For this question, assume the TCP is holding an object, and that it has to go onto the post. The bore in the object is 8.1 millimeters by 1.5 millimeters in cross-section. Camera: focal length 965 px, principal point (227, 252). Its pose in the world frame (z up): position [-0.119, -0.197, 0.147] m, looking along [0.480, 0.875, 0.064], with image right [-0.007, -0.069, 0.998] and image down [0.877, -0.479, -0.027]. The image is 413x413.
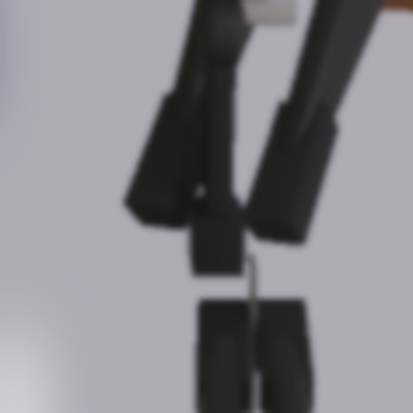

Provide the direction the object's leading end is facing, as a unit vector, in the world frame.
[0.98, -0.18, -0.03]
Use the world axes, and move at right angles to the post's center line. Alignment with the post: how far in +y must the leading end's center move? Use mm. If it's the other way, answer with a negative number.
6.9
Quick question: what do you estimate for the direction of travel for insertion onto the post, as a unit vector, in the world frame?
[0.99, -0.14, 0.00]
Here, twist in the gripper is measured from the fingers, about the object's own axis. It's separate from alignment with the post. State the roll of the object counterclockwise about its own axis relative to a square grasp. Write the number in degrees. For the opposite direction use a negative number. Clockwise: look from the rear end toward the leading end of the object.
31
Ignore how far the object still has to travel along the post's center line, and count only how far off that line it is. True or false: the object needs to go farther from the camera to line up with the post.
True
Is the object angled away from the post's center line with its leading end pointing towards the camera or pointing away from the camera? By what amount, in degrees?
Towards, 3 degrees
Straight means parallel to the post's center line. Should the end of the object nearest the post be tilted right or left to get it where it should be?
right
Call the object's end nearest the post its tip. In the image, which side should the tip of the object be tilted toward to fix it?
Right
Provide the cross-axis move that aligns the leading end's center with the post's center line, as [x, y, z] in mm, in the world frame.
[1.0, 6.9, 6.9]
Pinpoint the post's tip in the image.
(252, 262)
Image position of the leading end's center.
(215, 263)
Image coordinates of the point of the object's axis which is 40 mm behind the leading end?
(221, 13)
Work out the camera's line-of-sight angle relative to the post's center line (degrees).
69 degrees
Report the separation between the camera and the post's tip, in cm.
16.7 cm
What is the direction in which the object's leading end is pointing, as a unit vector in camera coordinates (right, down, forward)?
[-0.03, 0.95, 0.31]
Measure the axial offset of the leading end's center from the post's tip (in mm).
2.6 mm
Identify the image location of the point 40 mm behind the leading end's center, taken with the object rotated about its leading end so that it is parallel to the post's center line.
(213, 14)
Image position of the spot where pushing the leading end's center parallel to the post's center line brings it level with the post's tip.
(215, 278)
